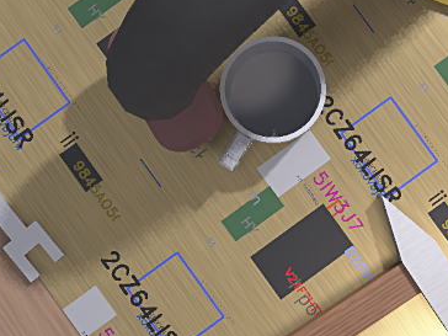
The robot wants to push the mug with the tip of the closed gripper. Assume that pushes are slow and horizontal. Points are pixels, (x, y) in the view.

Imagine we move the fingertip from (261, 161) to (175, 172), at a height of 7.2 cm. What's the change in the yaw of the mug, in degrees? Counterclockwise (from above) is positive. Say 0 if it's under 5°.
-19

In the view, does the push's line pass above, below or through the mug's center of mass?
Below it

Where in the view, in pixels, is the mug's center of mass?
(269, 99)
